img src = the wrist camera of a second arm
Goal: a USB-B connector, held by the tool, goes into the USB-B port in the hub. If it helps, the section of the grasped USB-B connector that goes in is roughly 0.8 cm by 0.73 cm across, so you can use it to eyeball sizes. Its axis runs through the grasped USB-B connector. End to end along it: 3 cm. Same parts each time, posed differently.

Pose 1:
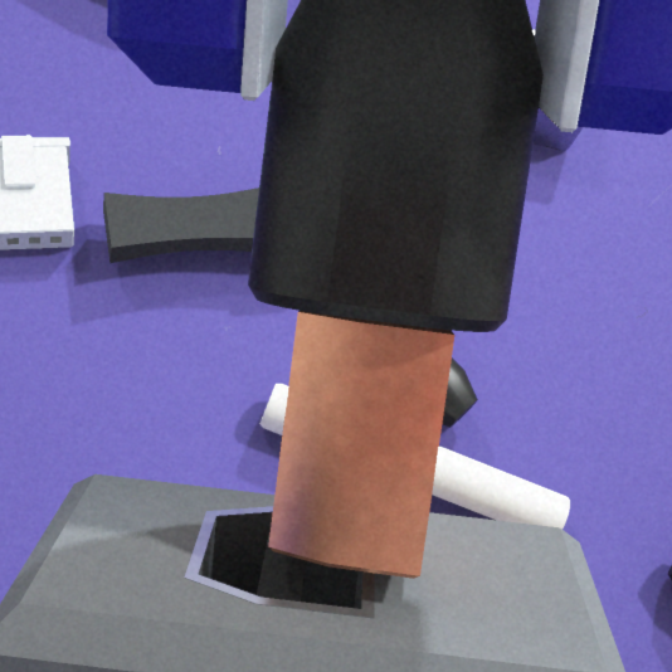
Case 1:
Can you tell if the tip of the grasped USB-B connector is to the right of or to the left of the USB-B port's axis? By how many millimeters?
3 mm right
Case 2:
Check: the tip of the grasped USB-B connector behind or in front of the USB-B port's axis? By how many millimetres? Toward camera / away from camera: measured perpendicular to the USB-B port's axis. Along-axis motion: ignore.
0 mm
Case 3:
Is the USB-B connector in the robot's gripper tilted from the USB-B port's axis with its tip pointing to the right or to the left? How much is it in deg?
1° left
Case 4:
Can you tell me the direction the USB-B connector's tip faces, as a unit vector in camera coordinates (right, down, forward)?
[-0.12, 0.98, 0.12]

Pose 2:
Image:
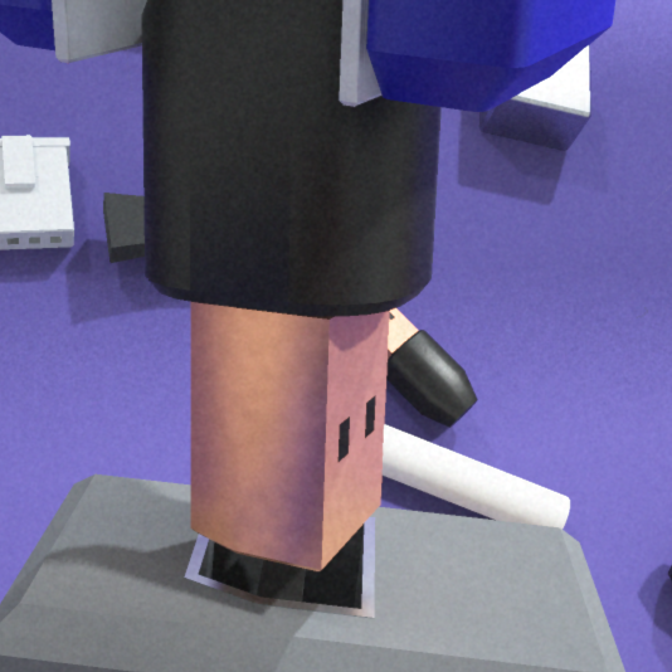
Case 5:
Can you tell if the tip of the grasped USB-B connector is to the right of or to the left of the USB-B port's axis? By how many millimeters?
0 mm
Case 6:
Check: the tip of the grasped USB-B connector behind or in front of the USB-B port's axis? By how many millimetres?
1 mm in front
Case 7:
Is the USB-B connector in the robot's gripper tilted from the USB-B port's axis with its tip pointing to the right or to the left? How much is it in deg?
4° right
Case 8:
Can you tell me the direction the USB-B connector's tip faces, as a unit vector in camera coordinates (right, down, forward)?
[-0.02, 0.97, 0.25]

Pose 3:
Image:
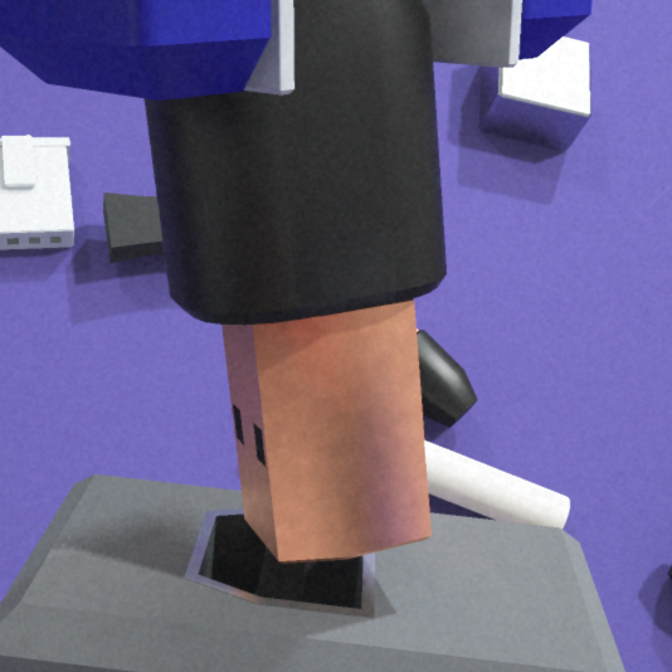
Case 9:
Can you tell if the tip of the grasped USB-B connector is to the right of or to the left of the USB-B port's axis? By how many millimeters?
2 mm right
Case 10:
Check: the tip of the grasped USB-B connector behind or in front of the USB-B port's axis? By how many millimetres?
1 mm in front
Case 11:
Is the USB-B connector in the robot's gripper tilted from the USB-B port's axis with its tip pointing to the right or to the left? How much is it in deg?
11° right
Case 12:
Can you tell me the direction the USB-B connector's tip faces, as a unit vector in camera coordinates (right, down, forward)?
[0.10, 0.97, 0.24]

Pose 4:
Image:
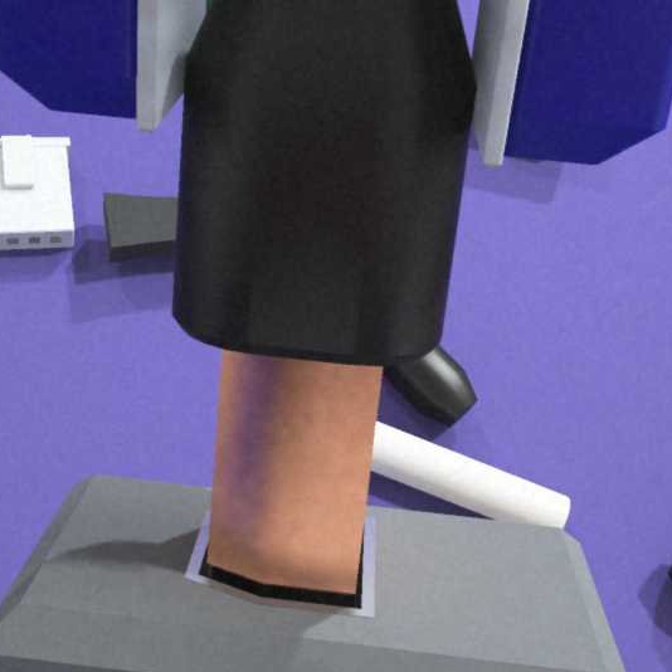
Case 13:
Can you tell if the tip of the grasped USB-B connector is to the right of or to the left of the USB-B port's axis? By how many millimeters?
0 mm
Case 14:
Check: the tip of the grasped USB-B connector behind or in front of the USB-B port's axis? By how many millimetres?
0 mm
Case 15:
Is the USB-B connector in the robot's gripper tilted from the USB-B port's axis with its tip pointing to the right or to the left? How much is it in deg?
0°
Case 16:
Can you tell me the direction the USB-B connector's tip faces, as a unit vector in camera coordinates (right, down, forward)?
[-0.09, 0.94, 0.32]

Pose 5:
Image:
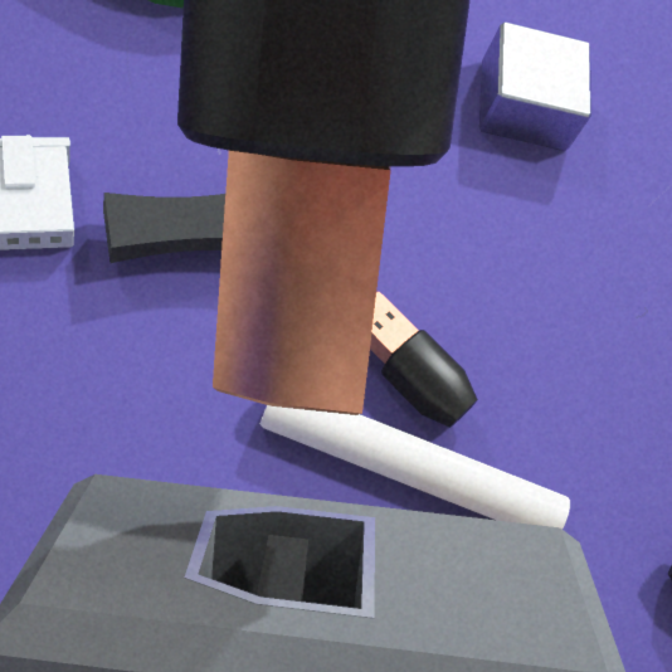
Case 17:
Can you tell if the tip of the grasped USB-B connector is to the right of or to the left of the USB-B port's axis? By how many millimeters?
1 mm left
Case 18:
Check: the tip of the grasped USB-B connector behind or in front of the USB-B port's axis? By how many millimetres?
2 mm behind
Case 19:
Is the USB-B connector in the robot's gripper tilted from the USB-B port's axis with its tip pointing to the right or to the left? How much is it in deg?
0°
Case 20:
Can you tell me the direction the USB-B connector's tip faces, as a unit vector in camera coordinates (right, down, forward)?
[-0.09, 0.94, 0.32]
